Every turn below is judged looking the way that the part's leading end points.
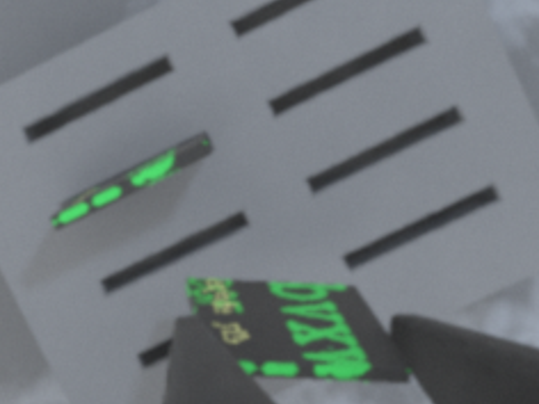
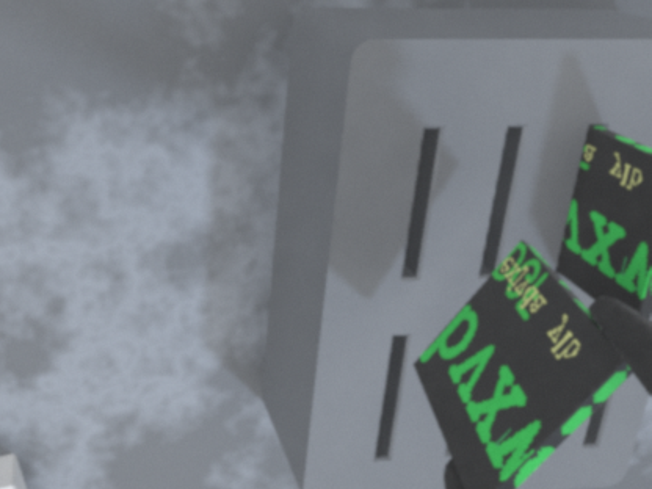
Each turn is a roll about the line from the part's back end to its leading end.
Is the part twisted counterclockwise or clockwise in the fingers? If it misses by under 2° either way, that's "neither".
clockwise

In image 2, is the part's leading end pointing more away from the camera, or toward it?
away
